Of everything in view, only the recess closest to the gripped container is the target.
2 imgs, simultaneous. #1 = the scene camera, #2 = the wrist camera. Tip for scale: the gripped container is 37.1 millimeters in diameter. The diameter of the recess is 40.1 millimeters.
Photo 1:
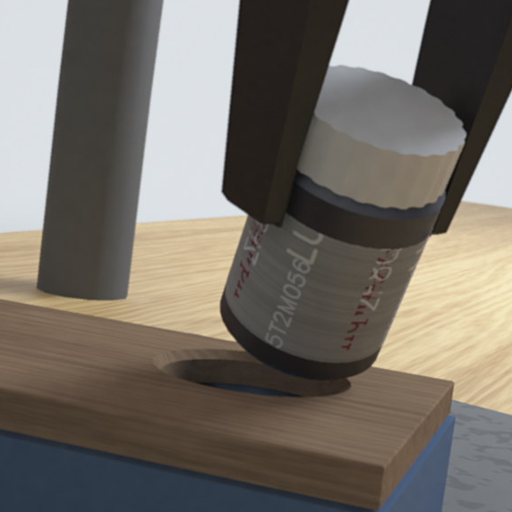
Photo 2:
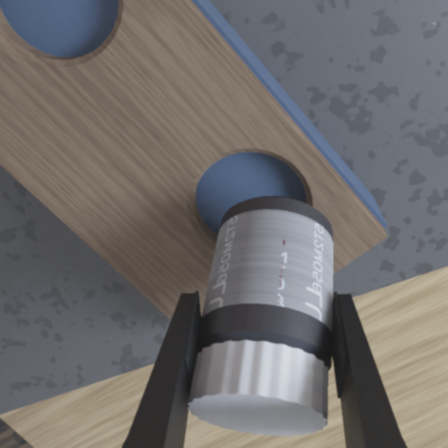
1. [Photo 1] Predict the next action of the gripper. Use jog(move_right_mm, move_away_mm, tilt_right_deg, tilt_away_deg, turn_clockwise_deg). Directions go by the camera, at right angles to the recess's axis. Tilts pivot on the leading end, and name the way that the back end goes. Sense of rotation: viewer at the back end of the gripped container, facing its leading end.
jog(-8.9, -3.6, -10, 26, 0)
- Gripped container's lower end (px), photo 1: [297, 330]
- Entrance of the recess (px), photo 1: [252, 371]
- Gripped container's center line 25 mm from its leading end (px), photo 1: [331, 239]
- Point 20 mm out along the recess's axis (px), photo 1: [263, 282]
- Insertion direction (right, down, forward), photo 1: [-0.12, 0.98, 0.13]
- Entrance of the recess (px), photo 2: [250, 207]
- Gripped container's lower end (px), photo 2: [277, 226]
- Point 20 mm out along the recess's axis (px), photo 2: [247, 236]
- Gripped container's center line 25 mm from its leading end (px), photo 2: [269, 296]
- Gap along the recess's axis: 9.7 mm
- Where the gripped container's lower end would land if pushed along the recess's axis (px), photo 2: [276, 213]
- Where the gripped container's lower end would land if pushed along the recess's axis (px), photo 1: [292, 373]
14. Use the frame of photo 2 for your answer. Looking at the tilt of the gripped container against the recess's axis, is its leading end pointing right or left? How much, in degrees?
5° right
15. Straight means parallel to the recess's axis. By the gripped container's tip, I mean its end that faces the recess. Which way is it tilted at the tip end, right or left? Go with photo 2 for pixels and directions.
right
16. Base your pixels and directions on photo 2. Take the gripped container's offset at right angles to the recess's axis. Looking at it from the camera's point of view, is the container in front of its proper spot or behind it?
behind
